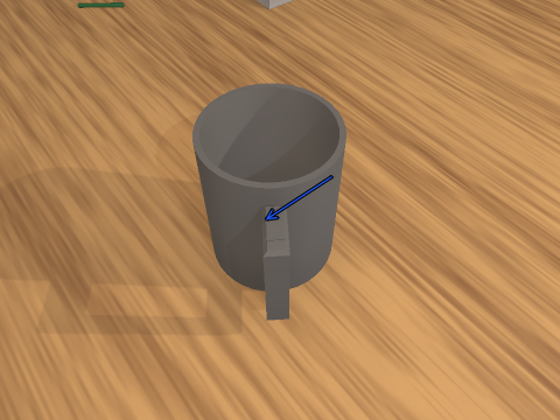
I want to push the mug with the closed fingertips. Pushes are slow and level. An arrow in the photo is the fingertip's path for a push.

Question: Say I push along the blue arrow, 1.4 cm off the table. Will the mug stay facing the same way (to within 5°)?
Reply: No
